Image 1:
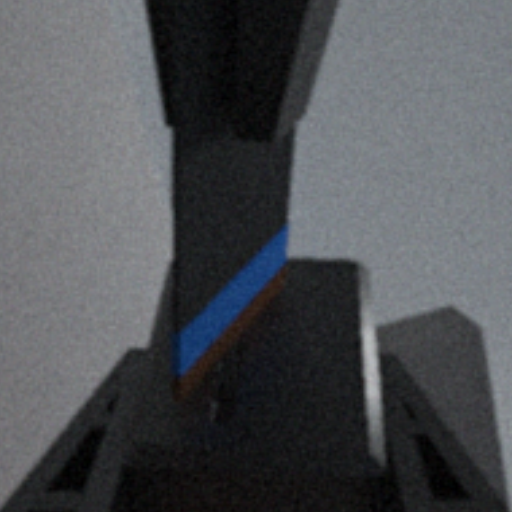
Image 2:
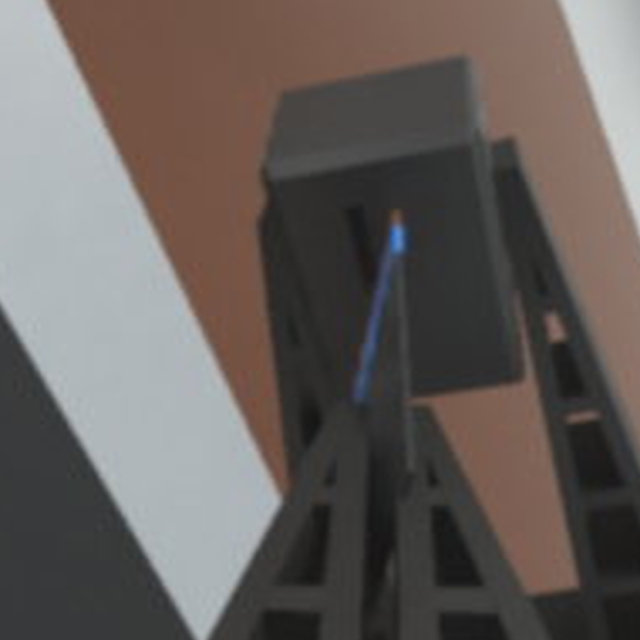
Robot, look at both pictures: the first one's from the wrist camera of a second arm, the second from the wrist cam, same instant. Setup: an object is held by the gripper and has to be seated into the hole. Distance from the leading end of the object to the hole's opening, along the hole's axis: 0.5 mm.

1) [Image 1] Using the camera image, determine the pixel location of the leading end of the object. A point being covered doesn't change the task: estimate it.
(233, 338)
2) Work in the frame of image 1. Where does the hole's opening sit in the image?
(232, 343)
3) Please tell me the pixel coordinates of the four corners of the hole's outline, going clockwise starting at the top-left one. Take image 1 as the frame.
(233, 278), (248, 279), (232, 422), (213, 421)
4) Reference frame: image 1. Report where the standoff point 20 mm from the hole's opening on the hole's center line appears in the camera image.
(231, 203)
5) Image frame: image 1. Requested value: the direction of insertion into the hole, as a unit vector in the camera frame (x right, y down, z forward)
[-0.01, 0.78, 0.63]
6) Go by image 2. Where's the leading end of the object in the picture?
(376, 298)
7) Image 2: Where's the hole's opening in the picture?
(377, 298)
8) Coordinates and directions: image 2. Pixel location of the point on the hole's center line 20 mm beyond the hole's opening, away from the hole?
(372, 389)
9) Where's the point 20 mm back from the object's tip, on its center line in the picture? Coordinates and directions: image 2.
(379, 388)
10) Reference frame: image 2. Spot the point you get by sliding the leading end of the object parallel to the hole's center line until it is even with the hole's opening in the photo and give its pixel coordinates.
(377, 296)
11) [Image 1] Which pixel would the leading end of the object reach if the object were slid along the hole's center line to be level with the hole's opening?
(233, 341)
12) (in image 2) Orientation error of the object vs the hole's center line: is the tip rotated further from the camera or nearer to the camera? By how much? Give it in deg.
1° further
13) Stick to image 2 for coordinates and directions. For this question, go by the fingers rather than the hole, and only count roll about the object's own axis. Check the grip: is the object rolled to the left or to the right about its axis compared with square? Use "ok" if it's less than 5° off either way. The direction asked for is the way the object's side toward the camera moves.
right
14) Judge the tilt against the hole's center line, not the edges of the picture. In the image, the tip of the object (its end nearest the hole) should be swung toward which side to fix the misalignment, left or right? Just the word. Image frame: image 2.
right
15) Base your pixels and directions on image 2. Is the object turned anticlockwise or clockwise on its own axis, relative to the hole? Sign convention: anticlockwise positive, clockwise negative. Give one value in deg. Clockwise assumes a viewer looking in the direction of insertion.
-24
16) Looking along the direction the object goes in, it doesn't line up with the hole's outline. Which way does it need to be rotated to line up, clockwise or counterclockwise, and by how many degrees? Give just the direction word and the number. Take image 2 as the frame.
counterclockwise 24
